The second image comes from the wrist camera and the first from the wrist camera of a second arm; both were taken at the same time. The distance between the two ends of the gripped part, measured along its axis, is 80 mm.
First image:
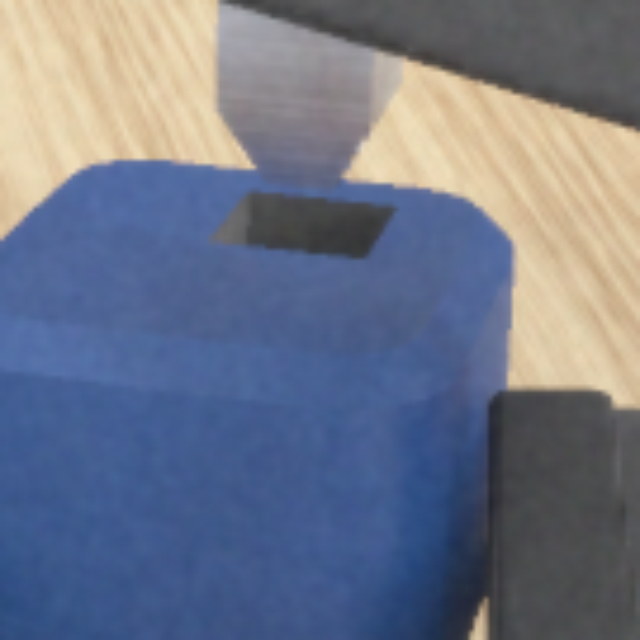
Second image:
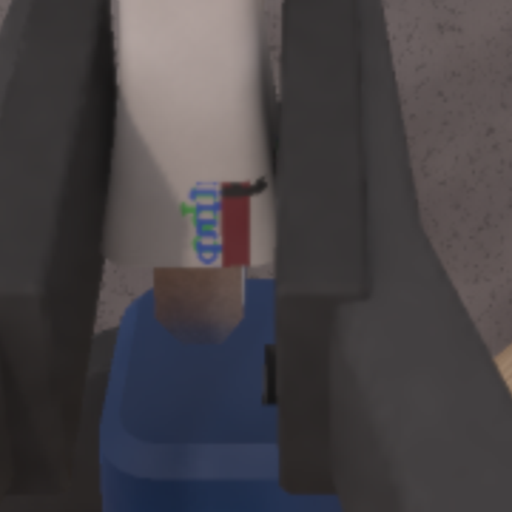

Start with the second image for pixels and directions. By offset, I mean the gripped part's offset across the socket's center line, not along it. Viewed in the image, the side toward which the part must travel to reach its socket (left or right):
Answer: Right
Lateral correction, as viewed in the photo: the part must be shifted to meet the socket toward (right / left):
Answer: Right
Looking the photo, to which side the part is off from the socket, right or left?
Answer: Left
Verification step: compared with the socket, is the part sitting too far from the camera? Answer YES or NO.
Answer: NO
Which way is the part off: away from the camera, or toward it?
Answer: toward
